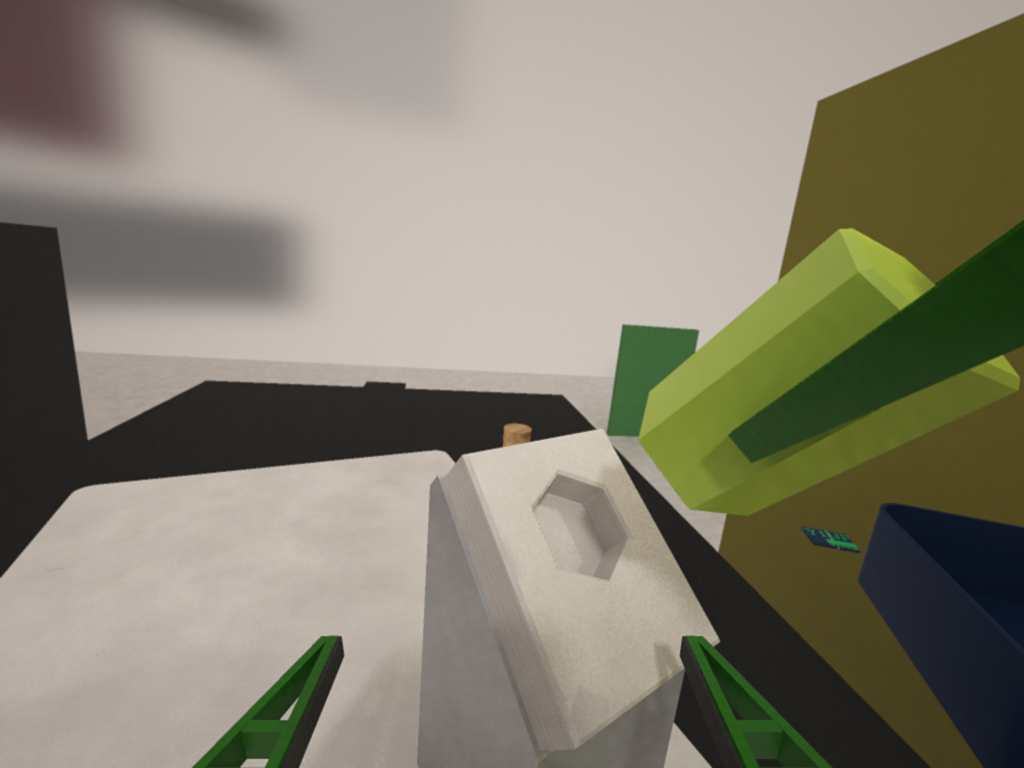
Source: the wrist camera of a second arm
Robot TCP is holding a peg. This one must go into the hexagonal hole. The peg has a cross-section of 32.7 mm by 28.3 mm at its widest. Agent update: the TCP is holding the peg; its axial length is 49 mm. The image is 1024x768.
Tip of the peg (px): x=692, y=453
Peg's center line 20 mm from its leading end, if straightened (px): x=766, y=404

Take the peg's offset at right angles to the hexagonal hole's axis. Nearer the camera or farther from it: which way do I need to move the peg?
Farther from it.
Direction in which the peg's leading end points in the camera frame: [-0.44, 0.57, 0.69]
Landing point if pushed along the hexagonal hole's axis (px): x=582, y=525
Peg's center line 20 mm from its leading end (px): x=766, y=404

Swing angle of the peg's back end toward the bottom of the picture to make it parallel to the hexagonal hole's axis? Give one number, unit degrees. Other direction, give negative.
0

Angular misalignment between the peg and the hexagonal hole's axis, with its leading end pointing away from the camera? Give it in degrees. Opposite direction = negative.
0
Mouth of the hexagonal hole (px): x=584, y=523
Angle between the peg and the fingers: 1°

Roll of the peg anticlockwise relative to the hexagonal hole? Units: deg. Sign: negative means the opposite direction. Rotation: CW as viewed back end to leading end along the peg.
11
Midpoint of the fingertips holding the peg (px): x=778, y=416
